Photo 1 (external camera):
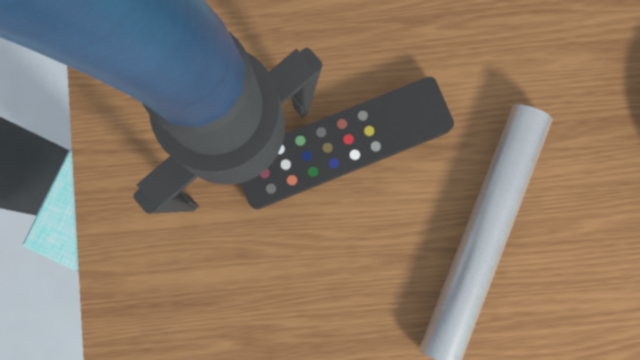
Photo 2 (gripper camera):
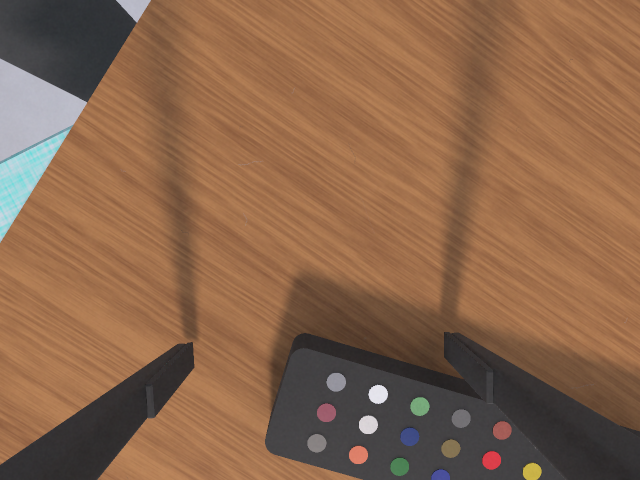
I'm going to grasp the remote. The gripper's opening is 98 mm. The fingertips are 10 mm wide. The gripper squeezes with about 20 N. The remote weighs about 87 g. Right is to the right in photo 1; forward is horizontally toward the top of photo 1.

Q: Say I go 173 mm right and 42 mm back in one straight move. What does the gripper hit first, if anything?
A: The remote
